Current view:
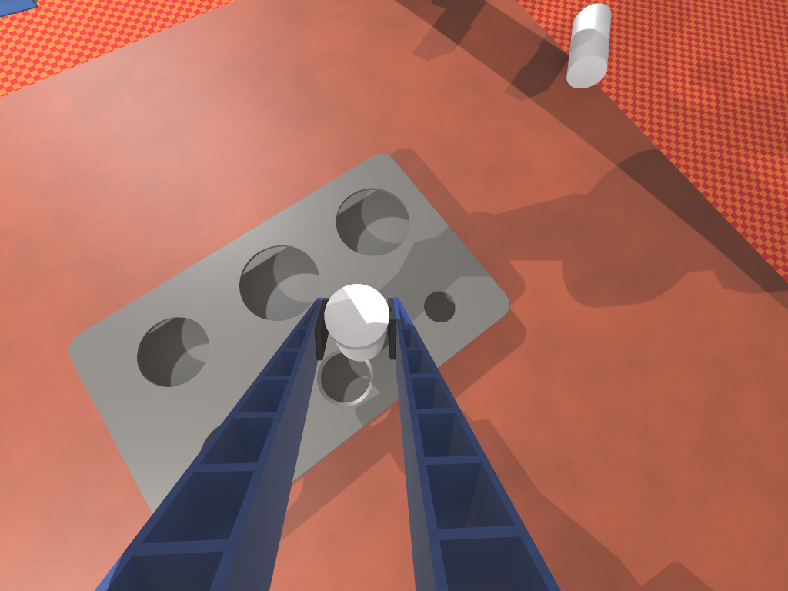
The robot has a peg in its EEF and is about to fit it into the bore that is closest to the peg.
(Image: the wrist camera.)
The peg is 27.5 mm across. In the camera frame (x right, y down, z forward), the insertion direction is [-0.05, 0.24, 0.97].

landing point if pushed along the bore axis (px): x=361, y=338

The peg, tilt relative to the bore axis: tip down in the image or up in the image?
down

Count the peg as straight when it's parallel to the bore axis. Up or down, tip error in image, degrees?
Down 4°
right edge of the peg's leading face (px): x=384, y=337
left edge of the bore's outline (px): x=320, y=377
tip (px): x=360, y=337
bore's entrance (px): x=345, y=377

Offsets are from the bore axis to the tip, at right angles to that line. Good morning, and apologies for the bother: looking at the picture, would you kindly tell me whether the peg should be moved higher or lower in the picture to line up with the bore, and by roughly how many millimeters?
Lower, by 22.5 mm

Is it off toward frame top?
Yes
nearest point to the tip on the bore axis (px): x=344, y=377

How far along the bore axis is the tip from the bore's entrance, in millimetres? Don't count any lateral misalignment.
Unclear when looking along the axis: roughly 0 to 17 mm. A side view would settle it.
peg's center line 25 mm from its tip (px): x=359, y=328

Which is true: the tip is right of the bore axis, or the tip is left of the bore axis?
right

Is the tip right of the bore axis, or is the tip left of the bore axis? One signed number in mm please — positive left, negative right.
-8.6
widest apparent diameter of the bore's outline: 51 px
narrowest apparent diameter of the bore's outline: 49 px
